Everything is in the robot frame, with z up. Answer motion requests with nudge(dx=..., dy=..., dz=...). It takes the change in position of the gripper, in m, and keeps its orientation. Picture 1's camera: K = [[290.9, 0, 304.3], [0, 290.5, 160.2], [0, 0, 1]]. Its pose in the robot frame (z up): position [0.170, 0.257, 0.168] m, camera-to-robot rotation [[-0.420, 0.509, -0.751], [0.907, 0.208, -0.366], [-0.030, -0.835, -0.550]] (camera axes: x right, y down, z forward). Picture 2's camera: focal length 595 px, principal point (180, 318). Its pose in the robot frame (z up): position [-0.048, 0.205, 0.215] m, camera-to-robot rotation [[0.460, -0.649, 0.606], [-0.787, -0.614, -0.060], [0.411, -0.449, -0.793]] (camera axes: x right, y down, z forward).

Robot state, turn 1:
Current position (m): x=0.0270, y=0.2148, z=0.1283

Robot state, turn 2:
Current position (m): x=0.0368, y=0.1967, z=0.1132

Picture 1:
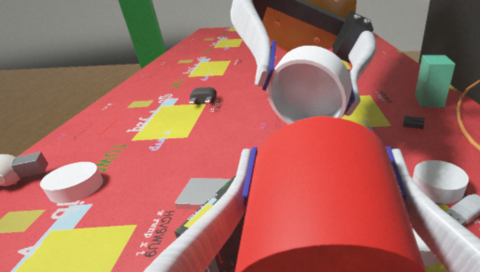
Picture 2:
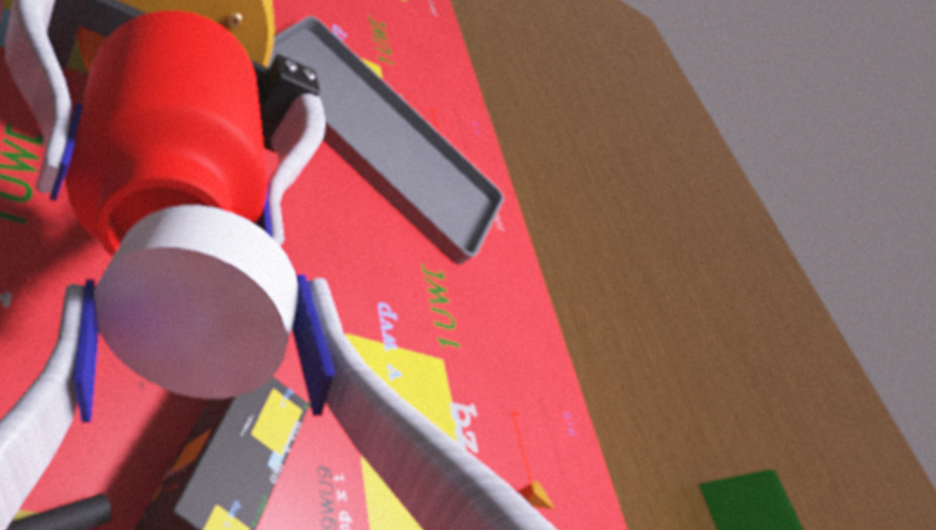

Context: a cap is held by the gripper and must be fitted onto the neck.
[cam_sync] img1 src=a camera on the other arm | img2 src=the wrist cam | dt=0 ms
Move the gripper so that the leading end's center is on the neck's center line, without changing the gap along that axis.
nudge(dx=-0.0043, dy=0.0053, dz=-0.0108)
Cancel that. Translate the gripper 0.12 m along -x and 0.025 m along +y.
nudge(dx=-0.1200, dy=0.0250, dz=0.0000)
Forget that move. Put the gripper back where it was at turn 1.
nudge(dx=-0.0098, dy=0.0181, dz=0.0151)
